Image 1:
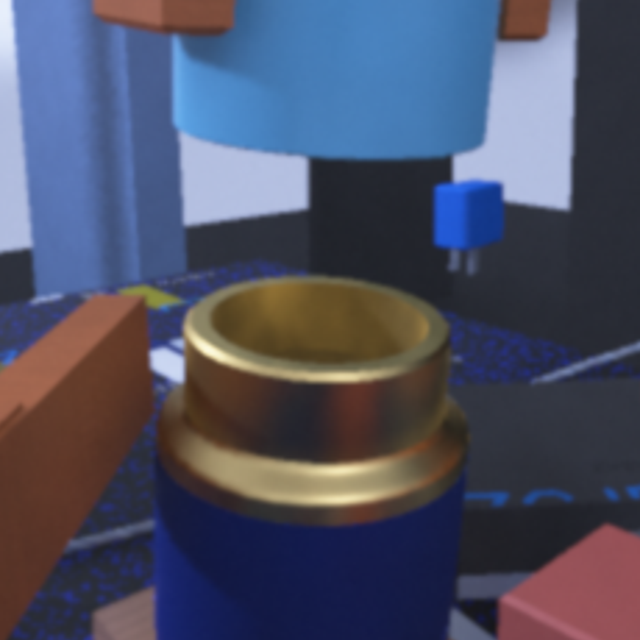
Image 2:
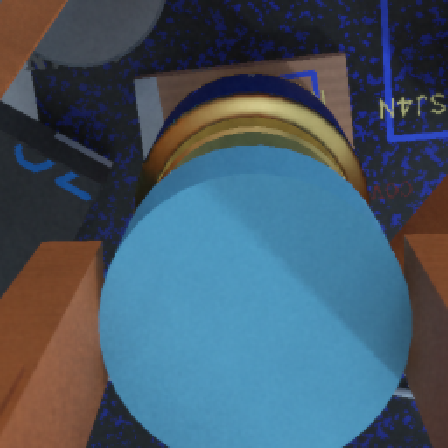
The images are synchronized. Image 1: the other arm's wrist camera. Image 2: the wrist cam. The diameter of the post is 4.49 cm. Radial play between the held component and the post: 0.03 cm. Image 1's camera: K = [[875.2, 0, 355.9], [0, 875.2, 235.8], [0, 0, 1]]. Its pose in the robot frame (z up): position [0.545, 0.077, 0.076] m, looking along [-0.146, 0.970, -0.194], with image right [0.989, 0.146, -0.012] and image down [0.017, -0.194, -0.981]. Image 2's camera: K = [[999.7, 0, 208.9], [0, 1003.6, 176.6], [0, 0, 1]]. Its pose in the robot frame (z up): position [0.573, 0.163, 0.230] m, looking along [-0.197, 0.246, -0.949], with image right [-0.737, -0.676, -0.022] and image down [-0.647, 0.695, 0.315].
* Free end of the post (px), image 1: (319, 318)
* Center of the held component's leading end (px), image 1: (330, 129)
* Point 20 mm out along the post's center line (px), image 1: (326, 203)
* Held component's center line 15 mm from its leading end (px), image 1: (336, 32)
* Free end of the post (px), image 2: (252, 233)
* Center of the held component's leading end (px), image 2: (253, 279)
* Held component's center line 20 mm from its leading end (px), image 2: (254, 317)
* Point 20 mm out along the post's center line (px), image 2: (252, 260)
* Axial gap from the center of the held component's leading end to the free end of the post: 32.2 mm
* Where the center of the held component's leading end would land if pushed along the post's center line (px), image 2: (252, 232)
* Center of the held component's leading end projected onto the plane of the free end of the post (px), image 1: (320, 318)

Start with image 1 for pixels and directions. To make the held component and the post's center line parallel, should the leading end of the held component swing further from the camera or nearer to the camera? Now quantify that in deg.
0 deg

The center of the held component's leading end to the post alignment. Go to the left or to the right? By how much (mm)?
Left, 0.1 mm

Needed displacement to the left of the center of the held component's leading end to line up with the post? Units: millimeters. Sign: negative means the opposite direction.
+0.1
